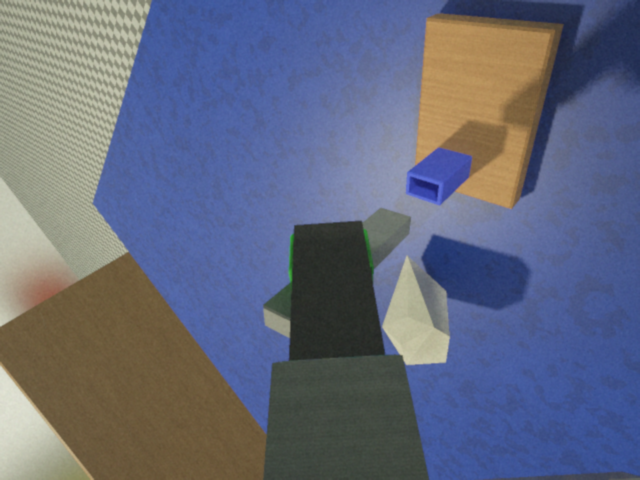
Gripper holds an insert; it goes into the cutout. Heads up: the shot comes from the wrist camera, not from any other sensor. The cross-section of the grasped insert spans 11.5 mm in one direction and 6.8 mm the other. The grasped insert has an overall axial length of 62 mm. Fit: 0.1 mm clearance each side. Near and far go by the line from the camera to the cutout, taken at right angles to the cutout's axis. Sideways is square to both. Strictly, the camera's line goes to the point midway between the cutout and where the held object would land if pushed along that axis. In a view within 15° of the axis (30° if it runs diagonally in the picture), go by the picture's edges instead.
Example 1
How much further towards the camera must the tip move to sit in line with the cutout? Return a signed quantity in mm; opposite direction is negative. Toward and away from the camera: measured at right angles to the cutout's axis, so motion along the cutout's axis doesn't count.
2.5
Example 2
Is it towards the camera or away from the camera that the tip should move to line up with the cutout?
Towards
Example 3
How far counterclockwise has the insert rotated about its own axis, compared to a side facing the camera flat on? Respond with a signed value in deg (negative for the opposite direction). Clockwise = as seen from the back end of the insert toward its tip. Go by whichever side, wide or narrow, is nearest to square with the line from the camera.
36
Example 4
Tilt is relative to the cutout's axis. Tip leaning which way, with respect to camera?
Away from the camera.
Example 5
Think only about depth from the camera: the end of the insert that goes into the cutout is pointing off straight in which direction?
Away from the camera
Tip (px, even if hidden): (395, 220)
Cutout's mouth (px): (423, 188)
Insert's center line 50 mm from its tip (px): (309, 298)
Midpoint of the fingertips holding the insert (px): (331, 269)
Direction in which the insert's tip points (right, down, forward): [0.57, -0.45, 0.69]
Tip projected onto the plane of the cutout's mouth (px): (422, 195)
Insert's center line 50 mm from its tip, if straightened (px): (299, 306)
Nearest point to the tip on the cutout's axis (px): (396, 212)
